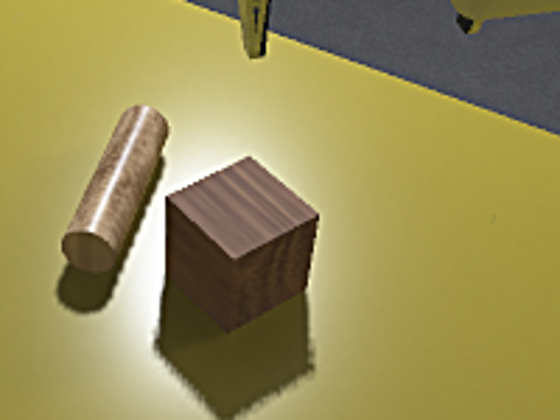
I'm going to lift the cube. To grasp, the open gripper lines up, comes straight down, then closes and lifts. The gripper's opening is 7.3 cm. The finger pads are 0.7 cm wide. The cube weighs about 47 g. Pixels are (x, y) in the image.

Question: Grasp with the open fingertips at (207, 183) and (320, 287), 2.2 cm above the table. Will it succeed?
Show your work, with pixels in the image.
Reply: Way in: clear.
The fingers overlap it by 2.0 cm from their tips.
Width at the pads: 4.2 cm
Once gripped, the pads press on it head-on.
Weight: about 47 g
Center of mass: (238, 243), 1.1 cm horizontally from the middle of where it's gripped
The pads can hold that.
Answer: Yes
